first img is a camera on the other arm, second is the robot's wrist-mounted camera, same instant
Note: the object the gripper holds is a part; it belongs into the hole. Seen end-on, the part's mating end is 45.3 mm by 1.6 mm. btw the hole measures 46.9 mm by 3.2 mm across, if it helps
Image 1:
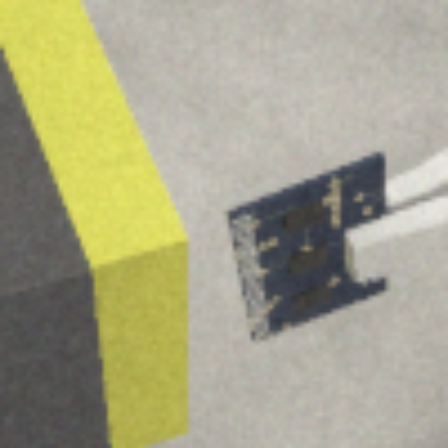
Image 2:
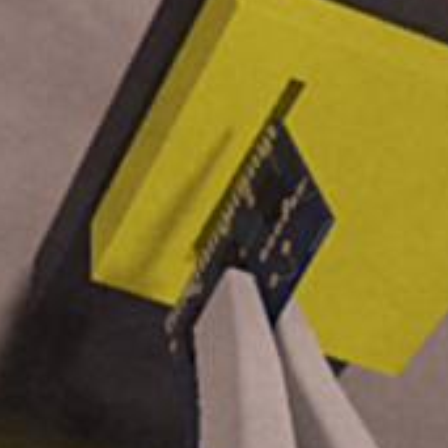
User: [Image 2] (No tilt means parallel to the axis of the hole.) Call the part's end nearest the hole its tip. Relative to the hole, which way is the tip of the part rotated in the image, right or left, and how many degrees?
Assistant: Left, 5 degrees
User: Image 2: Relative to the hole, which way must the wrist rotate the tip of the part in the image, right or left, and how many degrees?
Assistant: Right, 5 degrees
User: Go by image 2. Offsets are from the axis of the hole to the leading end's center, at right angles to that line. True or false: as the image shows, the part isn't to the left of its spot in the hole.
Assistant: False
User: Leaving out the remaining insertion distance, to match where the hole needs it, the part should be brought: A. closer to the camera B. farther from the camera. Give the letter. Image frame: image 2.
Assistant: B
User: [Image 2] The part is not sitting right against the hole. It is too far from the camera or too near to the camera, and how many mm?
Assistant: Too near to the camera, by 2.1 mm.
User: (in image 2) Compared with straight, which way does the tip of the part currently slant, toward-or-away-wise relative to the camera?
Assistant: Away from the camera
